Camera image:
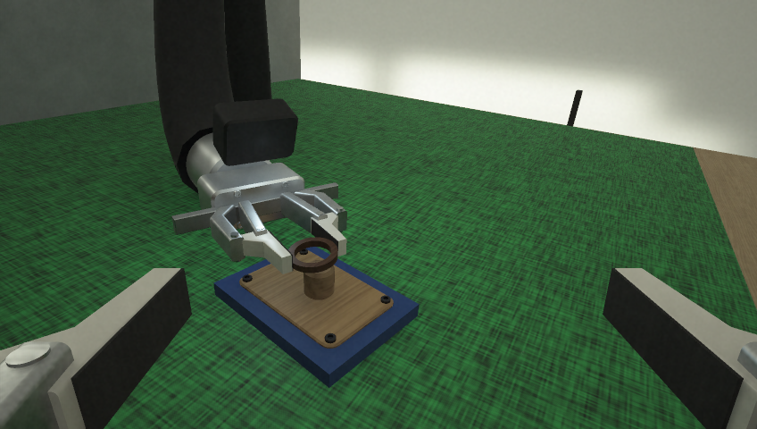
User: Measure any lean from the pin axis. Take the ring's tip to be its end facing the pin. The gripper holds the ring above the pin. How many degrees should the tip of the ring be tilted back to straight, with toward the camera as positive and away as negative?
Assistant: +5°
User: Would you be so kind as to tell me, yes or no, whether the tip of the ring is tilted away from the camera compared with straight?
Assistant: Yes
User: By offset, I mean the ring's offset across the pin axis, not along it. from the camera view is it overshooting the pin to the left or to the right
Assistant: to the left
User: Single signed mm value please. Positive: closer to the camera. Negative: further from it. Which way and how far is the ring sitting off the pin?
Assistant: 6.2
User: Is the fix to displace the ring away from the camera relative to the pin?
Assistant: Yes
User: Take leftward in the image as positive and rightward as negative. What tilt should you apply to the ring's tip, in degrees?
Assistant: 4°
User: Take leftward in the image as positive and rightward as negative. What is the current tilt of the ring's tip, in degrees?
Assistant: -4°
